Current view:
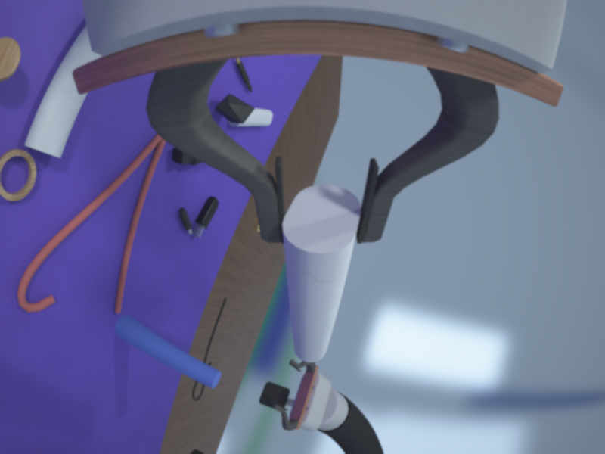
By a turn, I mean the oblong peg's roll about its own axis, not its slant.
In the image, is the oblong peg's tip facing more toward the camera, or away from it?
Away
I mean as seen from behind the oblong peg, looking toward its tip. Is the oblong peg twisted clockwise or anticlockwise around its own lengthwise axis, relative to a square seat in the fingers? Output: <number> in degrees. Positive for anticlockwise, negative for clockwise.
-18
